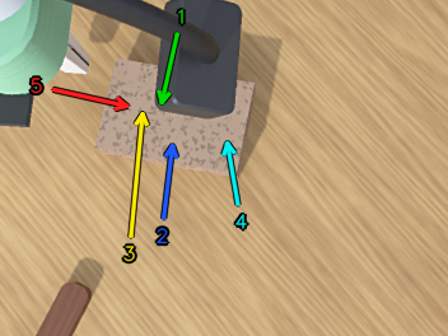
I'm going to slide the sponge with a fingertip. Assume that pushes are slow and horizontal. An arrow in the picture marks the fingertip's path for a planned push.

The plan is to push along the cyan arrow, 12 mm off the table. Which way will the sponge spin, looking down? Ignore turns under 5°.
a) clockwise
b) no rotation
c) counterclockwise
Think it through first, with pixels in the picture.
The push goes from (237, 204) to (227, 143).
In the picture, it goes mostly up.
The center of mass is at (177, 118).
The push's line passes right of the center of mass.
Pushing up, right of the center of mass, turns it counterclockwise.
Answer: c
